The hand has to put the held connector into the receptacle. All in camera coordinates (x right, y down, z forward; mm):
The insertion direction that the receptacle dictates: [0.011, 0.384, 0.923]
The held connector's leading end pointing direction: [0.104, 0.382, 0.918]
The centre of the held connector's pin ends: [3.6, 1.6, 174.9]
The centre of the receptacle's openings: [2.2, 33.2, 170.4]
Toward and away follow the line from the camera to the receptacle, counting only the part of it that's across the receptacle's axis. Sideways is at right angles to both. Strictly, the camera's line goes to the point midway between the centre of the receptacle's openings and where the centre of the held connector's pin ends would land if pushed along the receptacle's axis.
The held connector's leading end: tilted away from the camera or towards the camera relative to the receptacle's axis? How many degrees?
0.1 degrees away

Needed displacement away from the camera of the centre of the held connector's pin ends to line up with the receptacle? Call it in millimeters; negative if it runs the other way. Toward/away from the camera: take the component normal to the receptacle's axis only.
-30.9

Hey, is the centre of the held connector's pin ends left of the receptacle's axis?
No

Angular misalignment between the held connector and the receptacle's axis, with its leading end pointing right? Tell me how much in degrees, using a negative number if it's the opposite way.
5.3
